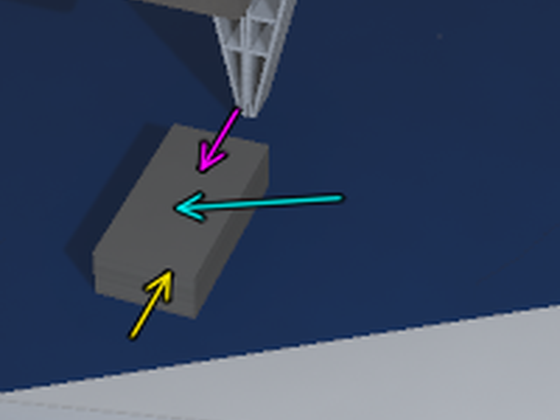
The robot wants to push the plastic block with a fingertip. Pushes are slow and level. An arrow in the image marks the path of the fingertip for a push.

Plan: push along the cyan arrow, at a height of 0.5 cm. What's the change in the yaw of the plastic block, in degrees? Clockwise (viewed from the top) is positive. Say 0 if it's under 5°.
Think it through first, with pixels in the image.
The push goes from (340, 197) to (178, 208).
In the image, it goes mostly left.
The center of mass is at (184, 217). Projected to the push's height, it's at (184, 226).
The push's line passes above the center of mass.
Pushing left, above the center of mass, turns it counterclockwise.
Answer: -21
